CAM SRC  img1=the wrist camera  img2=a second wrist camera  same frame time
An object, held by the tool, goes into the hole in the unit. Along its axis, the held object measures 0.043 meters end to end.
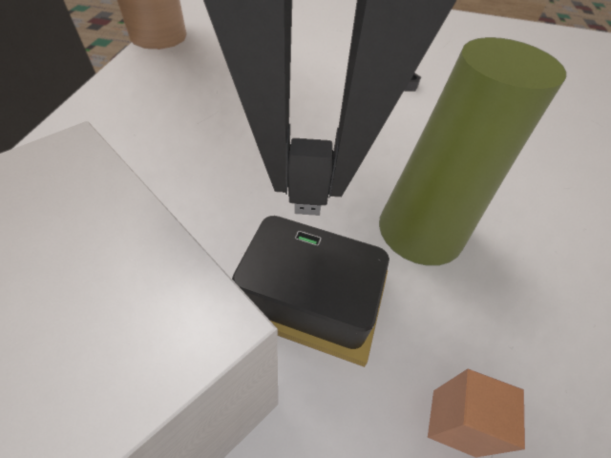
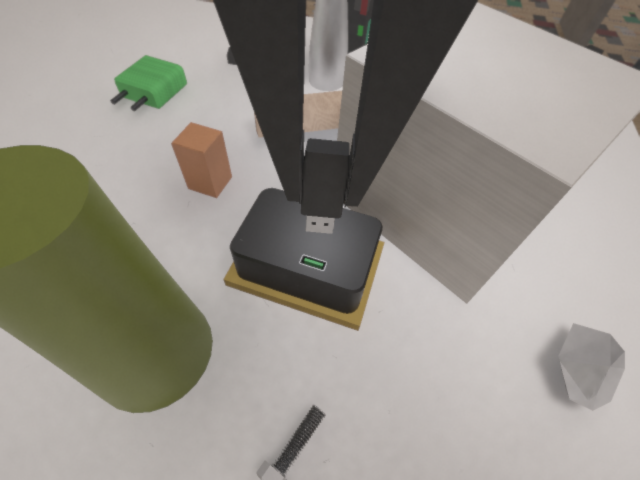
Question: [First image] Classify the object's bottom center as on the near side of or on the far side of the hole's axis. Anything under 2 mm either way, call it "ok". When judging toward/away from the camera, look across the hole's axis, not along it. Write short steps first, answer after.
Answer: The first image: bottom at [307, 211], hole at [308, 238]
The second image: bottom at [319, 229], hole at [313, 262]
Let g be the gap along the axis, d the offset away from the first image's camera, and s the offset to the right in the first image
s ≈ -1.8 mm
In the first image it looks 12.7 mm out along the axis: 0.58 g + 0.81 d + 0.01 s = 12.7
In the second image it looks 15.0 mm out along the axis: 0.51 g - 0.86 d + 0.05 s = 15.0
Solving: g = 25.4 mm, d = -2.5 mm
Answer: near side
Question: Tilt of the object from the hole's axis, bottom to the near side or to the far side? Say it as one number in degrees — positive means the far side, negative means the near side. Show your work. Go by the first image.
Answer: If it were straight, the object would be seen about 40° from end-on
It's seen about 33° from end-on
Its rear end leans 40 - 33 = 7° to the near side, so its bottom points to the far side
Answer: 7
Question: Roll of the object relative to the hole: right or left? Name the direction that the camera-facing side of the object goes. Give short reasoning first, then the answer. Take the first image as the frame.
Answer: Across its bottom, its midline runs from [294, 210] to [320, 211]
Matched to the hole, that would run from [295, 207] to [319, 214]
So it's rolled about 15° right
Answer: right
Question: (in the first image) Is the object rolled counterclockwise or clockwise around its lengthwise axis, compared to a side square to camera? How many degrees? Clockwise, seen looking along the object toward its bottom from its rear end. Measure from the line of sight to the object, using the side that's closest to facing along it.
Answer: 1° clockwise
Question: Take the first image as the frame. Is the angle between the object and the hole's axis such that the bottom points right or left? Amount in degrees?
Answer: 1° right
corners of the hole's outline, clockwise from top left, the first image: [298, 231], [320, 238], [317, 245], [295, 238]
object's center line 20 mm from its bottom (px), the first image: [309, 185]
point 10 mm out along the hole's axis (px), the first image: [309, 226]
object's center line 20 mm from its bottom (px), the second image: [322, 195]
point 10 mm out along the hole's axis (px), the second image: [313, 251]
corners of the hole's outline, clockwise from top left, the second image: [303, 255], [326, 262], [323, 270], [299, 262]
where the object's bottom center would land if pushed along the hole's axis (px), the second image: [317, 258]
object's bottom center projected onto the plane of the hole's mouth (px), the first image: [304, 241]
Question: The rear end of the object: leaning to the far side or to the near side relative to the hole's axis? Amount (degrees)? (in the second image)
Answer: 7° to the far side
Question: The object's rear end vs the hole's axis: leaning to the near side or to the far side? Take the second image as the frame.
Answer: far side
